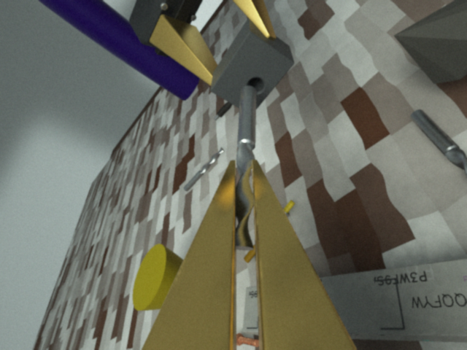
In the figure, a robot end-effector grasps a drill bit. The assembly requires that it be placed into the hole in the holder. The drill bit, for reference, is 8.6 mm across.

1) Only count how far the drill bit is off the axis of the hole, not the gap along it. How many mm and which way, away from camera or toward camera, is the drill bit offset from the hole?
3.1 mm toward the camera.
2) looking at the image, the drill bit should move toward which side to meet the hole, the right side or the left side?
the right side
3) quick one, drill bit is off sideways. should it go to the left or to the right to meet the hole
to the right
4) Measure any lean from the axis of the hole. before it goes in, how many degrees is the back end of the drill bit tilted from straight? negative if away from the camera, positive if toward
-10.8°
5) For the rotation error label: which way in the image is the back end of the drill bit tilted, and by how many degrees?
Left, 2.7°
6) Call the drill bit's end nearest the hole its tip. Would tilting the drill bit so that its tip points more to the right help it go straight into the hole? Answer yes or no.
no
